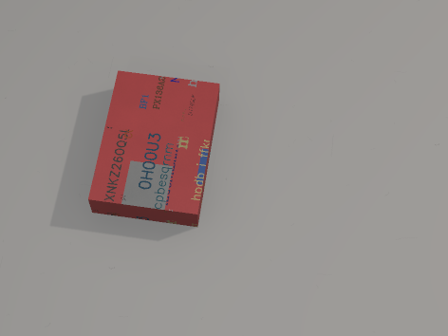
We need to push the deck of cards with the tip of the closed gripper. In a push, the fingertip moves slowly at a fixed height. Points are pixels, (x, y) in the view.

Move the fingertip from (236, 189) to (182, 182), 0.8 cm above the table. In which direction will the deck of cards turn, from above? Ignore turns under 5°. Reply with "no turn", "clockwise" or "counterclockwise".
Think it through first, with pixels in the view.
In the view, it goes mostly left.
The center of mass is at (156, 147).
The push's line passes below the center of mass.
Pushing left, below the center of mass, turns it clockwise.
Answer: clockwise
